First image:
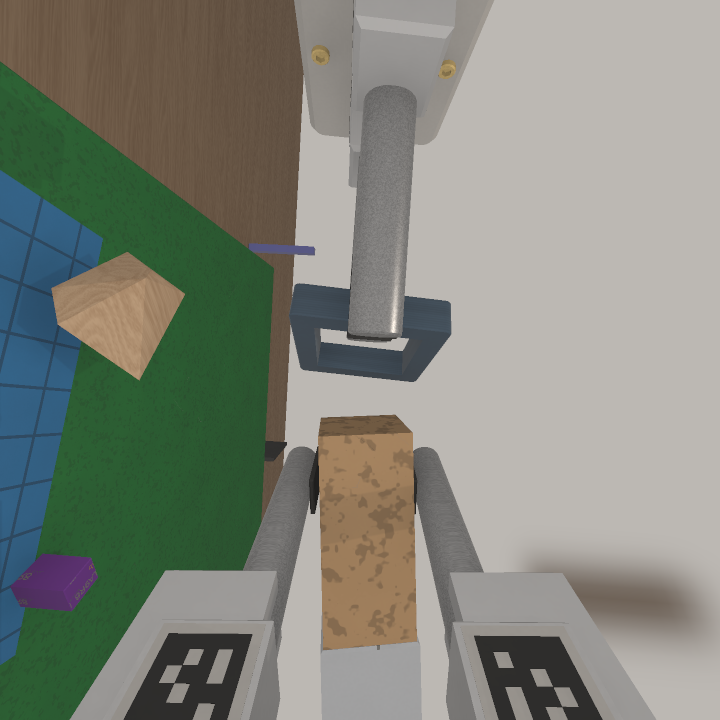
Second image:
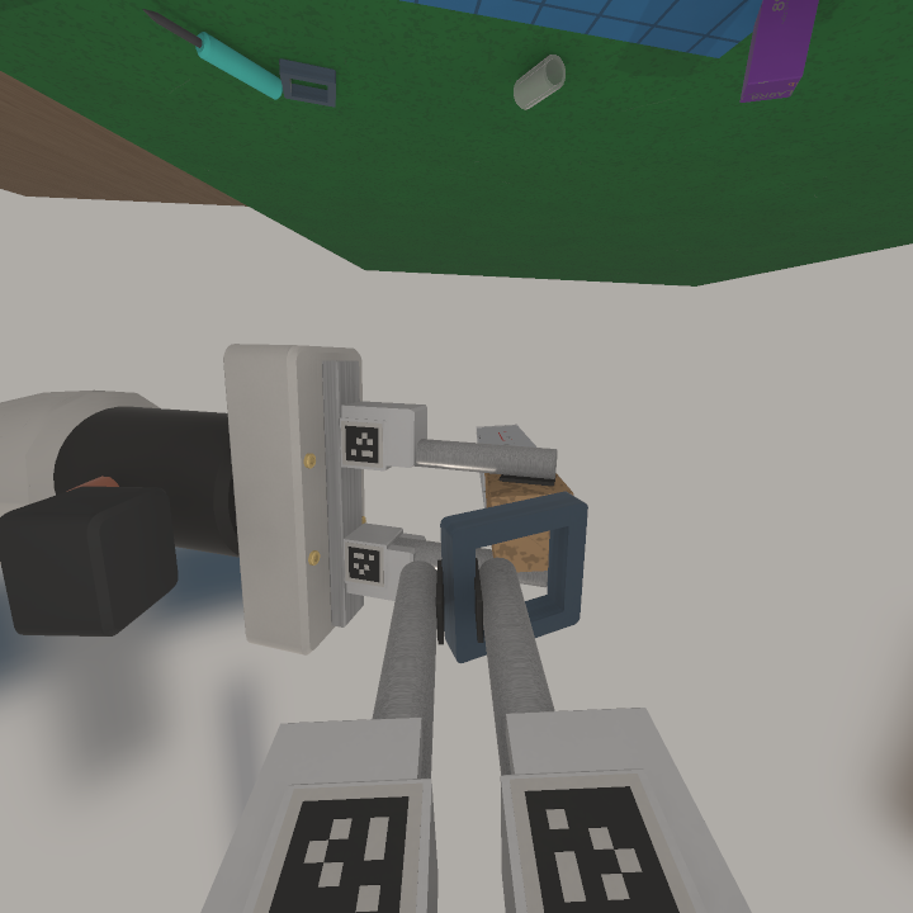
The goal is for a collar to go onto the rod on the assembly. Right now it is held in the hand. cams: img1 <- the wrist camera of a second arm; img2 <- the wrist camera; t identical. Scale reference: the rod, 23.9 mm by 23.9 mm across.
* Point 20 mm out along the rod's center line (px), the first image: (360, 354)
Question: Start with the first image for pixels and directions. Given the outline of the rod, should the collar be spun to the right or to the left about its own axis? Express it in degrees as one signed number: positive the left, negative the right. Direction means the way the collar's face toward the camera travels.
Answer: -1
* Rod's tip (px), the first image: (361, 424)
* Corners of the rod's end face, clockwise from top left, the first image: (320, 417), (395, 414), (412, 432), (318, 436)
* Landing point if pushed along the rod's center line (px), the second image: (501, 536)
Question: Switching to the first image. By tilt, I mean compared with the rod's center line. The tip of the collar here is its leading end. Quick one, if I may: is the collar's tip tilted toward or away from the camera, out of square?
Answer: Toward
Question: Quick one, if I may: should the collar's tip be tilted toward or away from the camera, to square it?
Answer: Away
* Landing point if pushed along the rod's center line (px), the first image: (365, 432)
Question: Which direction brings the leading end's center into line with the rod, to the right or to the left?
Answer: Left
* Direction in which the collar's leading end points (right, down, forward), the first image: [-0.09, 0.92, -0.39]
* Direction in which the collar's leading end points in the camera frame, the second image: [-0.38, -0.28, 0.88]
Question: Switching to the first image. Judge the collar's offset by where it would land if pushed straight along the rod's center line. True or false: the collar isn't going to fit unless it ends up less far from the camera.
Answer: False
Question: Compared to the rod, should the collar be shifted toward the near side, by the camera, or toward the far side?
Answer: Toward the far side, 10 mm.
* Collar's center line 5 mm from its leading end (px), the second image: (517, 576)
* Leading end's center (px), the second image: (507, 566)
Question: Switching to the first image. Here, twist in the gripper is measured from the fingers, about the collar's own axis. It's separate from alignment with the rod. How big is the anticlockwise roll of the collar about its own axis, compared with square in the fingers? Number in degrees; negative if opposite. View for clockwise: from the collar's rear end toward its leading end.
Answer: -1
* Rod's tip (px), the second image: (533, 533)
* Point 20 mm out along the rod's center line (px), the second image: (545, 563)
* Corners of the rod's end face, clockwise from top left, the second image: (491, 497), (573, 492), (574, 569), (495, 573)
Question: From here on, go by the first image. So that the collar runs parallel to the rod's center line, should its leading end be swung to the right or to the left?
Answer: Right
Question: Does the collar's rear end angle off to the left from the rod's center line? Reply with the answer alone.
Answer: No
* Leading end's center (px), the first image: (363, 354)
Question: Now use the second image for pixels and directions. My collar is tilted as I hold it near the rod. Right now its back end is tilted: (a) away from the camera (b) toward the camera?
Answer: a
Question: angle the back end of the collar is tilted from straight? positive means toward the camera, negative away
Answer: -14°
